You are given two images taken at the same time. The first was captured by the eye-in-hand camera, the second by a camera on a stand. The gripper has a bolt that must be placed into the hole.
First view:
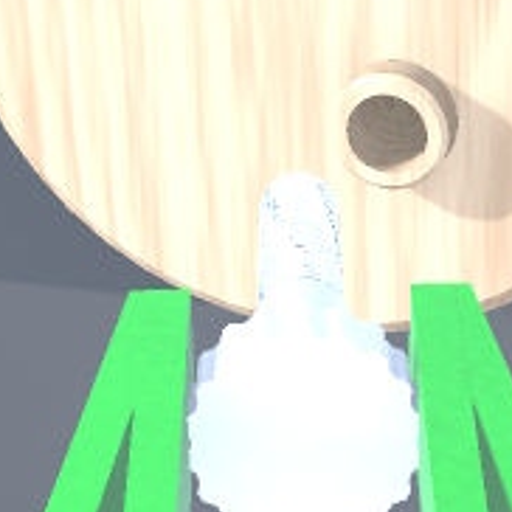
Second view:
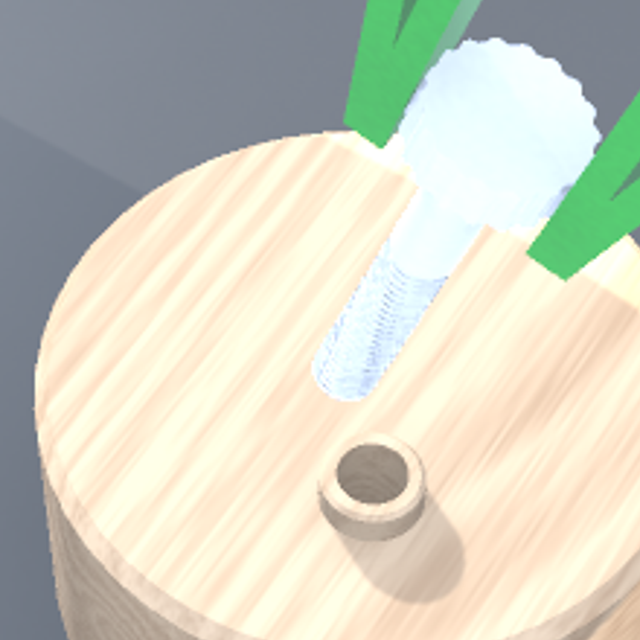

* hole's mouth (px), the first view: (386, 134)
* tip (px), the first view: (298, 208)
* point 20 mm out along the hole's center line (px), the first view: (300, 251)
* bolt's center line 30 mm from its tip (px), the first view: (303, 404)
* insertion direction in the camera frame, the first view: [0.29, -0.43, 0.86]
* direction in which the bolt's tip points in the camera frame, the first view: [-0.01, -0.39, 0.92]
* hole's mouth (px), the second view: (372, 473)
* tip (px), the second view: (343, 373)
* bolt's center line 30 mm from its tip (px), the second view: (484, 155)
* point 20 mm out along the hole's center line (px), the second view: (381, 316)
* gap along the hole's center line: 12.1 mm
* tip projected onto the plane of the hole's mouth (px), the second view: (339, 465)
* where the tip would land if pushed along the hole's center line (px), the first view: (350, 140)
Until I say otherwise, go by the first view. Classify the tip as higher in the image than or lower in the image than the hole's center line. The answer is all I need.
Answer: lower
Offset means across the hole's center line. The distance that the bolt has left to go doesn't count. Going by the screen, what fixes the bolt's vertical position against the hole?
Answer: Bring it higher
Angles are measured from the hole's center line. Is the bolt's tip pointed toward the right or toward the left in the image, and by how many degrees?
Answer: Toward the left, 17°
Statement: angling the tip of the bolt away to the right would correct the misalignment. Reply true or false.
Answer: true
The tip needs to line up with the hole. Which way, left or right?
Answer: right
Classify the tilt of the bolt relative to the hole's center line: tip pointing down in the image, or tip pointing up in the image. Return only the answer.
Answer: down
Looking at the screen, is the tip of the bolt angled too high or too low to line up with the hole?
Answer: Too low
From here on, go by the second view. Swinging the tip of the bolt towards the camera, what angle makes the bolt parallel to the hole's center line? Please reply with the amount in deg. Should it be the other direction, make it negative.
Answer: 6
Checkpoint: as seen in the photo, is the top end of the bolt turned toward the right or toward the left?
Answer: right
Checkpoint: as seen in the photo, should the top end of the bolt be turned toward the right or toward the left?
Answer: left
